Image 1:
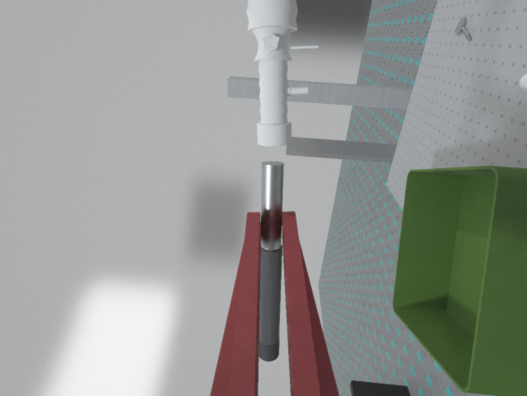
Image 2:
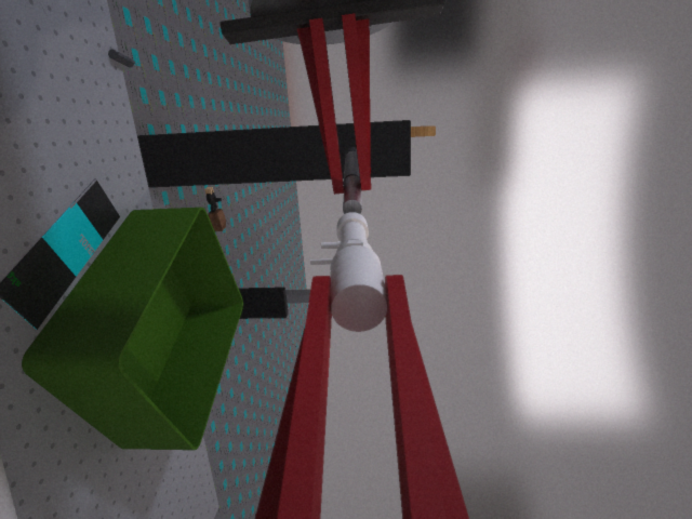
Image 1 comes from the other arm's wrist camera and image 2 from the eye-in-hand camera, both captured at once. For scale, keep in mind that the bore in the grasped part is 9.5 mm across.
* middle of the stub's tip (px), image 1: [272, 163]
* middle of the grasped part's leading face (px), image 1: [274, 143]
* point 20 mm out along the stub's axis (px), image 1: [273, 109]
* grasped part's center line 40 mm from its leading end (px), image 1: [272, 29]
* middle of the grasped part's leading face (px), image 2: [352, 226]
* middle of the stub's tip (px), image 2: [352, 209]
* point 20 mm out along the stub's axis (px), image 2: [352, 227]
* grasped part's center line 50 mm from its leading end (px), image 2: [356, 282]
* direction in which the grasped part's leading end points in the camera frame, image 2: [-0.02, -0.44, 0.90]
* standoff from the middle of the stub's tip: 6.9 mm
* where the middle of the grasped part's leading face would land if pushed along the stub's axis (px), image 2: [352, 220]
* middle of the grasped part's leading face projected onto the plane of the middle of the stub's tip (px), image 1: [274, 160]
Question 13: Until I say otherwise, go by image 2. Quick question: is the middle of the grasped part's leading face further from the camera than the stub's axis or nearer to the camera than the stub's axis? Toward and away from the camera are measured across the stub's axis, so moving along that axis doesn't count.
further
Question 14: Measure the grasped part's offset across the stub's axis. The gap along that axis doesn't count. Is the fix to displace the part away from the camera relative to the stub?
No
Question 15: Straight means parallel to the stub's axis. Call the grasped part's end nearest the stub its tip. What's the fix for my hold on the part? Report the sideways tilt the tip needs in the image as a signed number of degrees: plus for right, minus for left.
2°
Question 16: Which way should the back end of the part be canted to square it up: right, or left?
It should be canted left.
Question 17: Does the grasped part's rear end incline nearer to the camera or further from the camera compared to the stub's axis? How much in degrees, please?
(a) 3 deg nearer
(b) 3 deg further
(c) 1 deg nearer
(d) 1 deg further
a
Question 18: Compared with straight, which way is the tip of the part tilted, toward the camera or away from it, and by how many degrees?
Away from the camera, 3°
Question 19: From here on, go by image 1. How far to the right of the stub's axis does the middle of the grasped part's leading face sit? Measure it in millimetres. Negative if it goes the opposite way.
0.5
